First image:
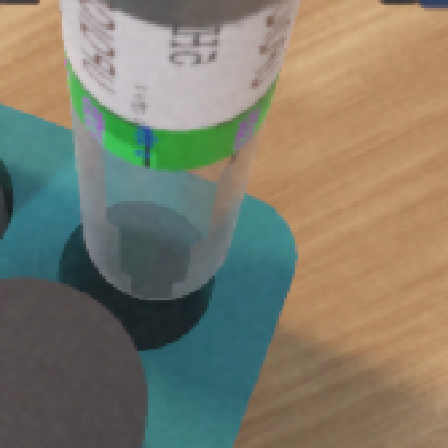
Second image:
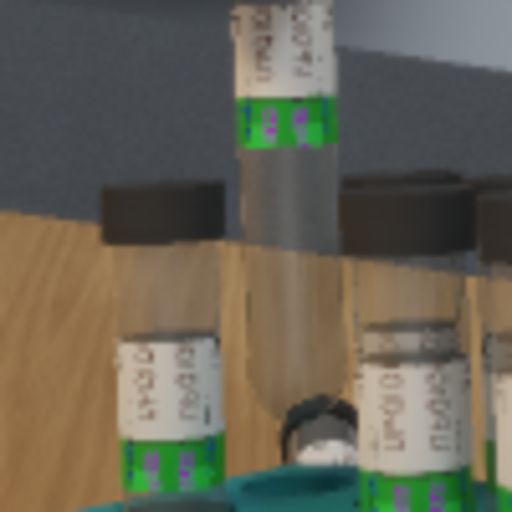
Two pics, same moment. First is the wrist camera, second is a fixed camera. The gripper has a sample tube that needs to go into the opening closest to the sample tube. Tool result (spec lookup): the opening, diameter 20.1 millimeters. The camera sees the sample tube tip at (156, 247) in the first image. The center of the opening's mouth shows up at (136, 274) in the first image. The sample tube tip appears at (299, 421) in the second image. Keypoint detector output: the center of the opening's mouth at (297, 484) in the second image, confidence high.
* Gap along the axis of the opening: 10.5 mm
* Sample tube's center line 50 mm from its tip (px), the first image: (172, 63)
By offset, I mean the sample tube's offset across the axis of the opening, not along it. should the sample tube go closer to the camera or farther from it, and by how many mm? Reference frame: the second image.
closer to the camera, 2.1 mm
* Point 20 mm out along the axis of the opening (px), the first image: (138, 226)
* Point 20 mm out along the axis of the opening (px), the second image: (293, 369)
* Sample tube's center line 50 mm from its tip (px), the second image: (287, 133)
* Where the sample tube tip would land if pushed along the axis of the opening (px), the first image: (153, 272)
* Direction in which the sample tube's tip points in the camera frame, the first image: [-0.07, 0.27, 0.96]
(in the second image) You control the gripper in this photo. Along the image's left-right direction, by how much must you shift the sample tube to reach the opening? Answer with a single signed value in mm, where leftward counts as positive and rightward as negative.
+0.6 mm
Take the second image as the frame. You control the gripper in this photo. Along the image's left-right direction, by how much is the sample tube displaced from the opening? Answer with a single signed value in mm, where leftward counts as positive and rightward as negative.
-0.6 mm
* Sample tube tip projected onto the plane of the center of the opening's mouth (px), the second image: (301, 481)
